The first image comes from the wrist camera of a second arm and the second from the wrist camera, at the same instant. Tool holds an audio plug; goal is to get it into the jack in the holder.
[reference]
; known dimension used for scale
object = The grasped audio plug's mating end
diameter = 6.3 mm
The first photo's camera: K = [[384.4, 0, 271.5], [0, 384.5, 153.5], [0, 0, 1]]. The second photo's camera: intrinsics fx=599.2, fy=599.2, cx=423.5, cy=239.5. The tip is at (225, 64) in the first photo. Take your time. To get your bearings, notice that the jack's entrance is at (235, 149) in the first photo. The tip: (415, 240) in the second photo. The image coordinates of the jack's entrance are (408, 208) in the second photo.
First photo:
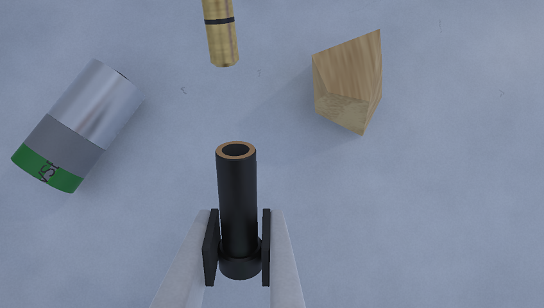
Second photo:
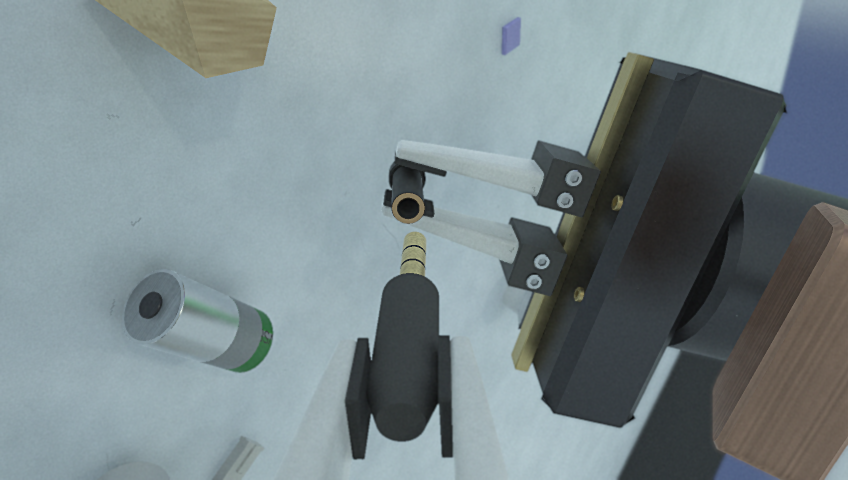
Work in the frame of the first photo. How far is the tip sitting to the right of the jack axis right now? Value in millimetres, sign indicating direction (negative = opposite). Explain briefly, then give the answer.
Tip at (225, 64), jack at (235, 149)
Gap along the axis ≈ 22.2 mm
Pushed straight in, it lands at (230, 153)
Its miss has a component of 5.3 px to the left
Scale that way ≈ 4.0 px/mm
Offset = 5.3 / 4.0 = 1.3 mm
=> -1.3

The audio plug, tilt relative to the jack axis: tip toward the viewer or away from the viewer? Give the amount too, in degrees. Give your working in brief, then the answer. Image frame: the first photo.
If it were straight, the audio plug would be seen about 75° from end-on
It's seen about 78° from end-on
Its rear end leans 78 - 75 = 3° away from the viewer, so its tip points toward the viewer
=> 3° toward
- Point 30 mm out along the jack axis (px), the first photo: (229, 26)
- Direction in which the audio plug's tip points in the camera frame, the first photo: [0.08, 0.90, 0.43]
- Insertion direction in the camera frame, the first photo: [0.00, 0.88, 0.47]
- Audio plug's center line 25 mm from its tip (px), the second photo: (411, 287)
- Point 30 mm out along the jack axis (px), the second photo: (409, 246)
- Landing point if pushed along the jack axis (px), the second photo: (413, 213)
